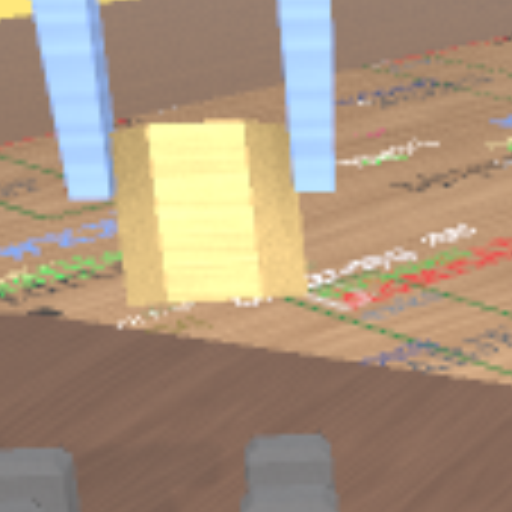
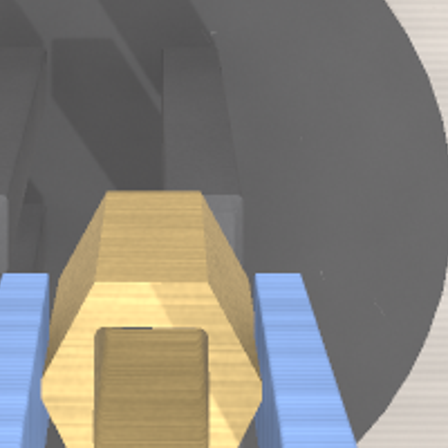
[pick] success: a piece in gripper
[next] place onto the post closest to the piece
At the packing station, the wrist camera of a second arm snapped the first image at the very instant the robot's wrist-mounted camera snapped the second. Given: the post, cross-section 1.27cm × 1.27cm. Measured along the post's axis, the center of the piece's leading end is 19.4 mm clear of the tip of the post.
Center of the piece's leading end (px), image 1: (218, 301)
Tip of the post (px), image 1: (287, 441)
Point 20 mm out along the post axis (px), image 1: (274, 301)
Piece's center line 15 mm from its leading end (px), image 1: (206, 192)
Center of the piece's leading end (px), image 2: (153, 277)
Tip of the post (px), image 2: (204, 241)
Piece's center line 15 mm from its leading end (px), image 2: (152, 344)
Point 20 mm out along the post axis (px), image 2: (212, 333)
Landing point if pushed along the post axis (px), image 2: (153, 195)
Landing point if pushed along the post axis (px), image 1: (232, 434)
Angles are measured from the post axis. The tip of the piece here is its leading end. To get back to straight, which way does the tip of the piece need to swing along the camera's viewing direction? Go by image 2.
Toward the camera
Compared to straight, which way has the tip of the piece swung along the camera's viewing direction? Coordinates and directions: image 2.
Away from the camera
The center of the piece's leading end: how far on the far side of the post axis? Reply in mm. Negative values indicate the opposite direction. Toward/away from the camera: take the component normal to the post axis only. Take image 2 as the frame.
-7.7
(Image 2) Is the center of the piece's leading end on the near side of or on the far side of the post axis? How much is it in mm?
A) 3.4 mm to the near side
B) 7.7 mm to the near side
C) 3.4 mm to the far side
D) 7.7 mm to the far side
B
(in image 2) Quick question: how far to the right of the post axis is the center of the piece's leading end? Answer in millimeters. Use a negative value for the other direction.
-7.7
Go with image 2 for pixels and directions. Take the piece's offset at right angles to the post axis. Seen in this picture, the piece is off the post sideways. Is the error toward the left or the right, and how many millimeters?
Toward the left, 7.7 mm
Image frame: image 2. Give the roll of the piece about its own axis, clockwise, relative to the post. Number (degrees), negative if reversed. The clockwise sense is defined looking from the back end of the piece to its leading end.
0
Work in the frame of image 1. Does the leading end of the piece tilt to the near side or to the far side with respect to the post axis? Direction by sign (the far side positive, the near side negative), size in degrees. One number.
-7
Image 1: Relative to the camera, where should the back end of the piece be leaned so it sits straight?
Toward the camera
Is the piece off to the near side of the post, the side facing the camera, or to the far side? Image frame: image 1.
far
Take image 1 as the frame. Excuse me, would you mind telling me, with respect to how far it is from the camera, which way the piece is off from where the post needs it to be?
Too far from the camera
